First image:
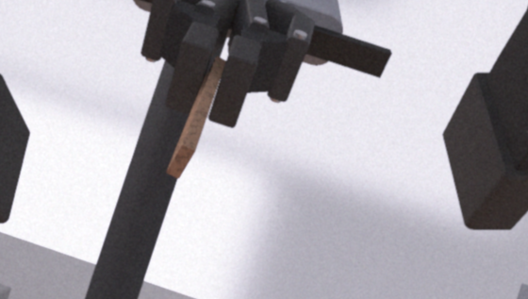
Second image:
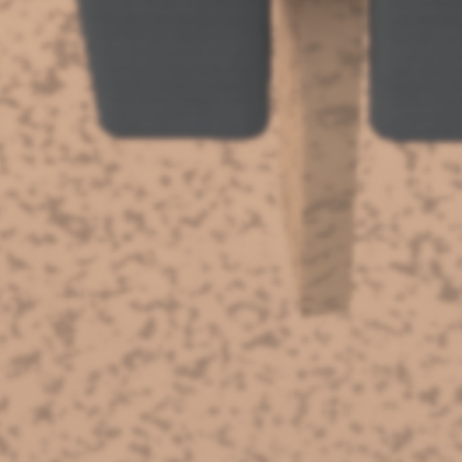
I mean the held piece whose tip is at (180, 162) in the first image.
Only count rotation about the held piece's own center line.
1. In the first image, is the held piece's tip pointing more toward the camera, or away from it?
Toward

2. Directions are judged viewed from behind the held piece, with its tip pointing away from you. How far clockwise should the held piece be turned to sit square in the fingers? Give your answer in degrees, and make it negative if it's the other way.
11

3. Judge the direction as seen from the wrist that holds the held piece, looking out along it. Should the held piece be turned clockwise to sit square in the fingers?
Yes

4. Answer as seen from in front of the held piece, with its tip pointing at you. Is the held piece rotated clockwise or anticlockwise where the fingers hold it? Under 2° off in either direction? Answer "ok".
Clockwise

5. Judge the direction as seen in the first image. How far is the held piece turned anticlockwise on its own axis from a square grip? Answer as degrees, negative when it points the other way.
-11
